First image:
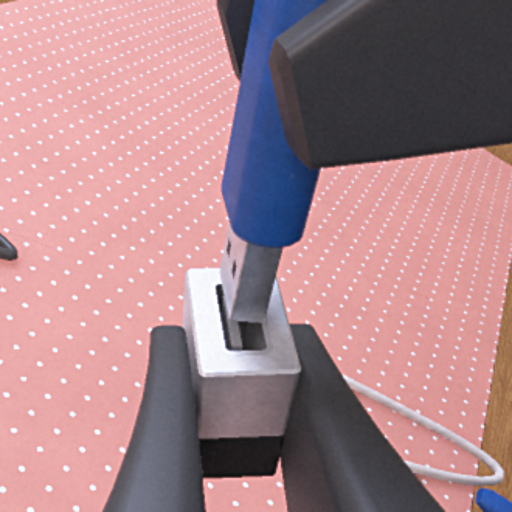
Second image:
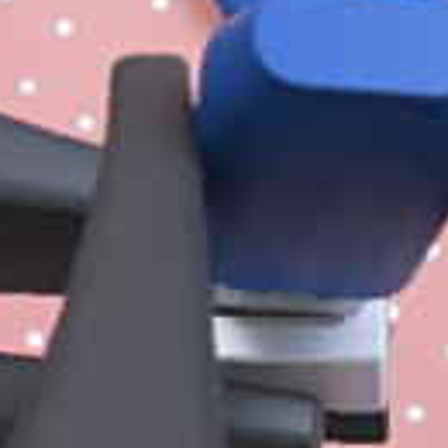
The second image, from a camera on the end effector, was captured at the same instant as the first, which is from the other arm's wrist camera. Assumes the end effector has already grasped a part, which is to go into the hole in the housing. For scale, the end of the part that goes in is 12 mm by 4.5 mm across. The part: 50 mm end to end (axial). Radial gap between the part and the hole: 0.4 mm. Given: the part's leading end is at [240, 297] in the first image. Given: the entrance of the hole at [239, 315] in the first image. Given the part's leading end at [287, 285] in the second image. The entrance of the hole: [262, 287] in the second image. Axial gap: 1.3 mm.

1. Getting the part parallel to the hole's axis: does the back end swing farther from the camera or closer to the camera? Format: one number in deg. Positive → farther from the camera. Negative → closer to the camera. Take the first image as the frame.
-11
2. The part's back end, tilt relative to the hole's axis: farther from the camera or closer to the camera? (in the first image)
Farther
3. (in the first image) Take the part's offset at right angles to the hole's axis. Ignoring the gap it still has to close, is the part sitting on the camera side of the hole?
No
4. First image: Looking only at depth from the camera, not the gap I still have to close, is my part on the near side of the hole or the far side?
It's on the far side.
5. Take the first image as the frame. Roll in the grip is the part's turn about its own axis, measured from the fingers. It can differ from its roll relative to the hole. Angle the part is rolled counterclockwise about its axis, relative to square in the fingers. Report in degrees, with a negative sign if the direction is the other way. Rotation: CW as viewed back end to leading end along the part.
-7
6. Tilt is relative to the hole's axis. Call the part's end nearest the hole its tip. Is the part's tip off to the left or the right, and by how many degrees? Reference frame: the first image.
The left, 4°
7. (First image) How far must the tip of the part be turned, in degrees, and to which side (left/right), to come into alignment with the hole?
4 degrees, right
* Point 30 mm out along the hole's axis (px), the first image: [268, 101]
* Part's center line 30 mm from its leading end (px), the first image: [293, 60]
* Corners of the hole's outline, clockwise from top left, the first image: [214, 284], [252, 282], [267, 350], [225, 351]
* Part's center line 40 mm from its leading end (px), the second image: [348, 105]
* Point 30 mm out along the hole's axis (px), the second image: [223, 118]
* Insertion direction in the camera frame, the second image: [0.19, 0.42, 0.89]
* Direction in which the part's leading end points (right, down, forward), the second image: [0.04, 0.31, 0.95]
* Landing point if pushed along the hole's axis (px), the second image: [288, 291]
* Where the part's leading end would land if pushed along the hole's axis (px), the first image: [239, 304]
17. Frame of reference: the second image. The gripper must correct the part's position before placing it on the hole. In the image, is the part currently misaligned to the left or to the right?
To the right
